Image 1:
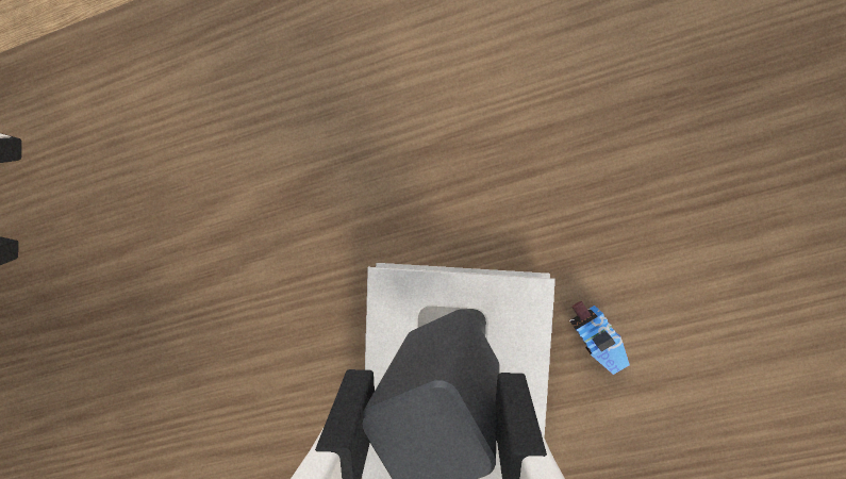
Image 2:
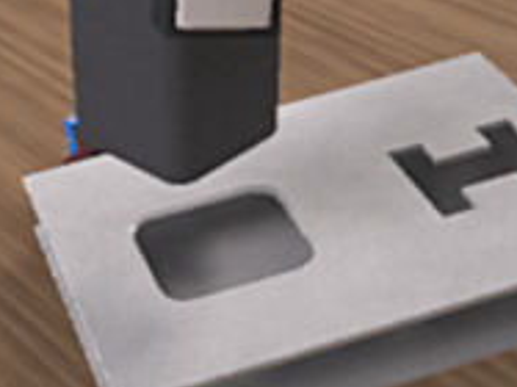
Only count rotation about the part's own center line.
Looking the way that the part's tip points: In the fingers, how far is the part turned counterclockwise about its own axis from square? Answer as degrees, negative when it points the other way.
+30.0
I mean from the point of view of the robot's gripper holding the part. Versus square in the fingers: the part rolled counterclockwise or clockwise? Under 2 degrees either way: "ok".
counterclockwise
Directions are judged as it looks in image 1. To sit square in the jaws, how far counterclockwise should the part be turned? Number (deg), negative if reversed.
-30.0
